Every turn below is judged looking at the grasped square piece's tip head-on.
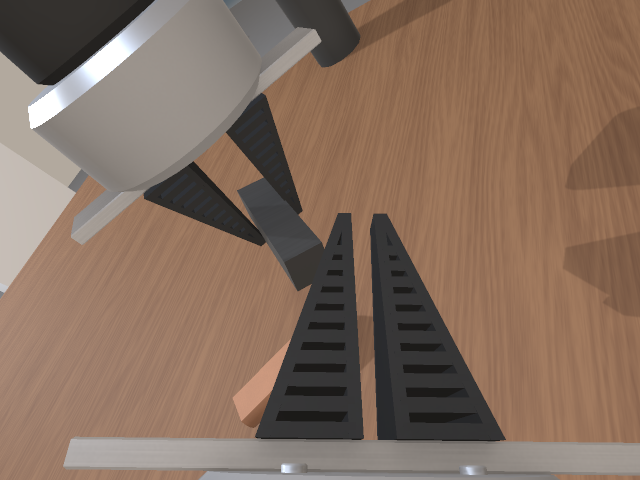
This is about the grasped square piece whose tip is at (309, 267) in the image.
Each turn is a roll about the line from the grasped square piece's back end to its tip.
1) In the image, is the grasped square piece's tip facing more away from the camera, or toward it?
toward

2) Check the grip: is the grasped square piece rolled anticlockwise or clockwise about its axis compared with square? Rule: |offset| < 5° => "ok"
clockwise
